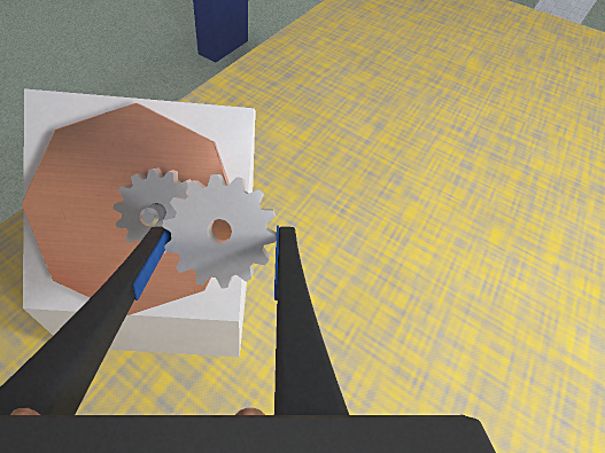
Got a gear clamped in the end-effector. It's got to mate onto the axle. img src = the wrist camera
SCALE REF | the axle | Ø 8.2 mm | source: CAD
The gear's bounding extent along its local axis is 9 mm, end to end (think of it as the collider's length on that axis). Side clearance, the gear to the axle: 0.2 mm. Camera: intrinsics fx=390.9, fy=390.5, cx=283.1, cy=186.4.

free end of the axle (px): (148, 217)

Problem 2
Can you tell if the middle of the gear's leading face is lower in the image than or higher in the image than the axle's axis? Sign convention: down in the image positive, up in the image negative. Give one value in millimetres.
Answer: -1
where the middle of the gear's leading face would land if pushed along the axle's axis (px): (230, 215)
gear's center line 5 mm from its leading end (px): (221, 230)
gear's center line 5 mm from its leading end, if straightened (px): (221, 231)
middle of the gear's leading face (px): (223, 228)
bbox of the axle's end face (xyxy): [142, 211, 154, 223]
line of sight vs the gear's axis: 11 degrees
